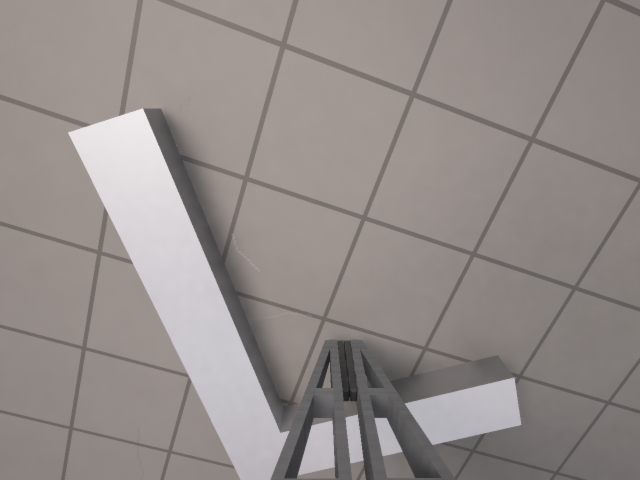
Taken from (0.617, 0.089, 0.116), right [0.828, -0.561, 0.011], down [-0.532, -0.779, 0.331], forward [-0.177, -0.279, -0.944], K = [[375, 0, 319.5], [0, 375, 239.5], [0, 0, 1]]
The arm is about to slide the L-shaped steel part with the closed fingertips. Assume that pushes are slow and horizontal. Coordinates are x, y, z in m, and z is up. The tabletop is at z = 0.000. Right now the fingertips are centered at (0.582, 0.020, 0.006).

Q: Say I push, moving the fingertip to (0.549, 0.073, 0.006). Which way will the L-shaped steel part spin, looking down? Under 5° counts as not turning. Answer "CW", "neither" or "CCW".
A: CCW

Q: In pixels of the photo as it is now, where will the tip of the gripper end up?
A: (168, 276)

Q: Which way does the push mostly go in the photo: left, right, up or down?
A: left
